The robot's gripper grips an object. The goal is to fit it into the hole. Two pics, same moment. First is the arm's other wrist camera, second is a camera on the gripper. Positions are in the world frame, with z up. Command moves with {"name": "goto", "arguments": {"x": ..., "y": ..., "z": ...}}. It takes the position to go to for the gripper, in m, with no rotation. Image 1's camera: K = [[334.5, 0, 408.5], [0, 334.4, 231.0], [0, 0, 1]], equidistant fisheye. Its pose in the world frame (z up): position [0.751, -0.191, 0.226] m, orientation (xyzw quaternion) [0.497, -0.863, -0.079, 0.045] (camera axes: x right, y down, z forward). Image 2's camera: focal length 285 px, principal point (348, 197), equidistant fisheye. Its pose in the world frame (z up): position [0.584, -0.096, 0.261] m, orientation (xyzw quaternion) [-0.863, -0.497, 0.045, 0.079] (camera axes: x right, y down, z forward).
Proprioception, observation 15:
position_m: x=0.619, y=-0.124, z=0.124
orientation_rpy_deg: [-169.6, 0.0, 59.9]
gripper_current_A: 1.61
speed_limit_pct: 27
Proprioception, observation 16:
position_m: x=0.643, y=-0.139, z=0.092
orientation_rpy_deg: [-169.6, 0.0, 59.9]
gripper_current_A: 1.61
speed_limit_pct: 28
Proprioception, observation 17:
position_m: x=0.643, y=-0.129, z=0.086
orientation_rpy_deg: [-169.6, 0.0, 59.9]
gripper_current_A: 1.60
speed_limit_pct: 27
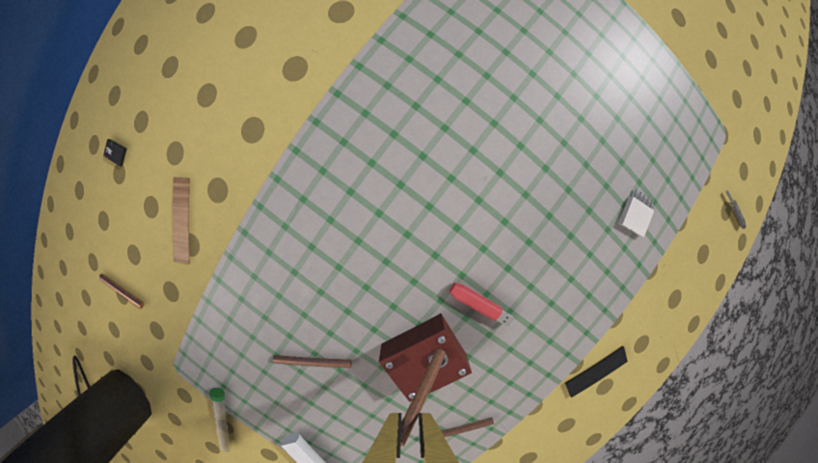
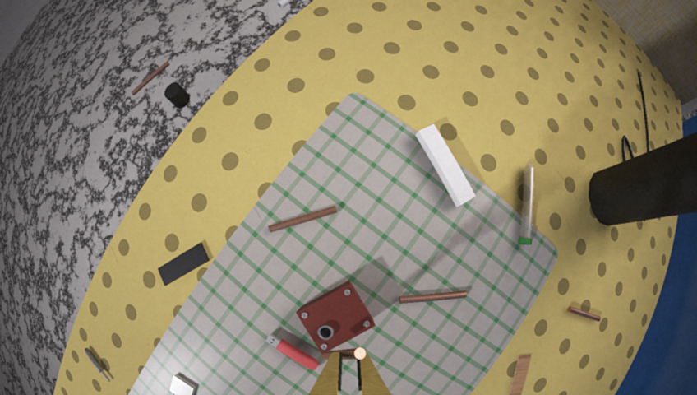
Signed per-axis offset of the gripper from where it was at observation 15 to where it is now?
x=0.024, y=-0.005, z=-0.038
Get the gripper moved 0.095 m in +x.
{"name": "goto", "arguments": {"x": 0.738, "y": -0.129, "z": 0.086}}
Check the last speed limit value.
27%
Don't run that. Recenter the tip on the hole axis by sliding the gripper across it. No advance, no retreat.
{"name": "goto", "arguments": {"x": 0.630, "y": -0.122, "z": 0.086}}
